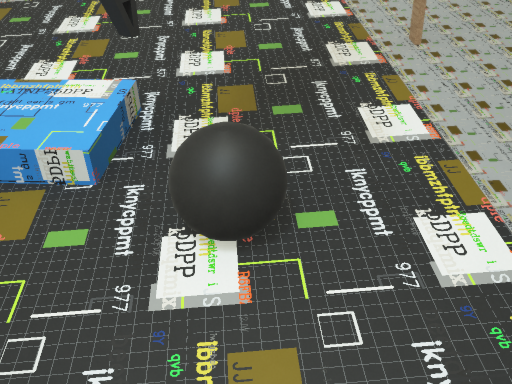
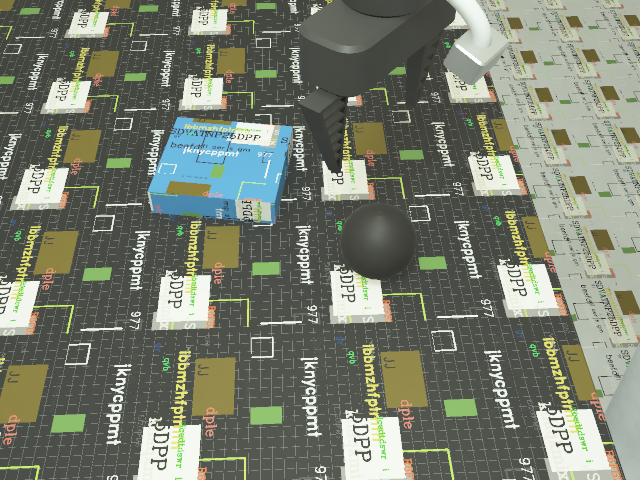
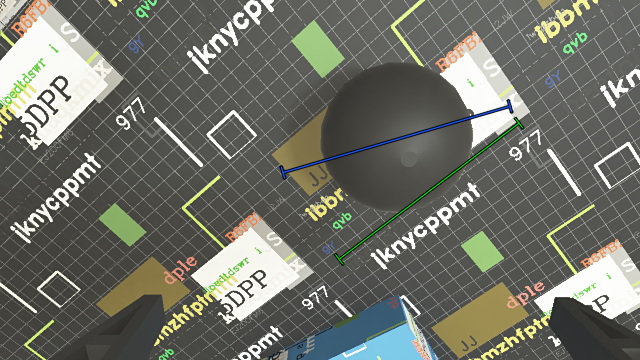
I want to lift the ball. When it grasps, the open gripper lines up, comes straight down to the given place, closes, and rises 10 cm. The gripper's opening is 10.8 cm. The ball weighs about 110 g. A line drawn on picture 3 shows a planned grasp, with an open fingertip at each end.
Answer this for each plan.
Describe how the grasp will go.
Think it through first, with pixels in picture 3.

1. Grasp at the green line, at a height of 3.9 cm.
Open fingertips: (339, 259) and (519, 123)
Way in: clear.
The fingers overlap it by 1.9 cm from their tips.
They meet a corner or a slope.
That's too steep for friction to hold.
Answer: It slips out as the fingers close.
